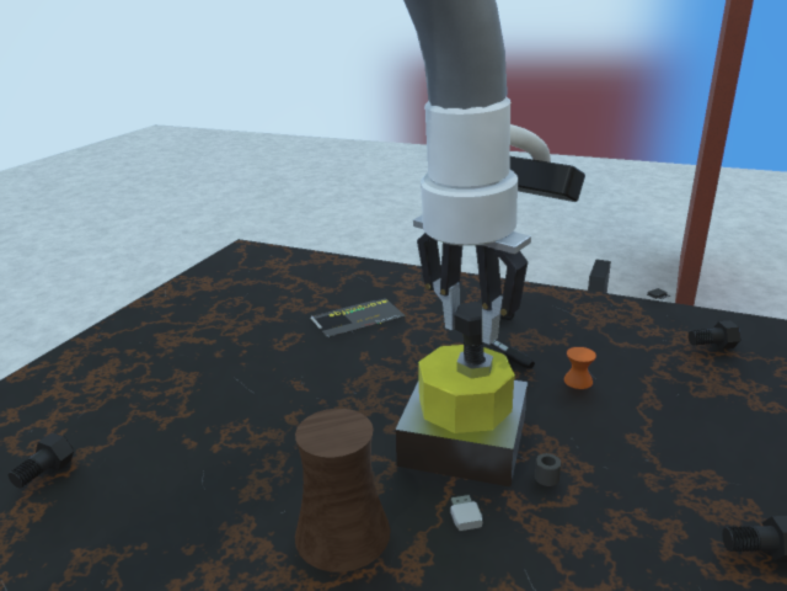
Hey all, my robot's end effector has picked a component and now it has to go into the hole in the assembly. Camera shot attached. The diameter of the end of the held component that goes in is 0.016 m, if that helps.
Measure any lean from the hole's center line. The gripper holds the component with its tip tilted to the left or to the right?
The tip is tilted to the right.
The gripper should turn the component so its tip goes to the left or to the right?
So the tip goes to the left.
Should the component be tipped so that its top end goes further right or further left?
right
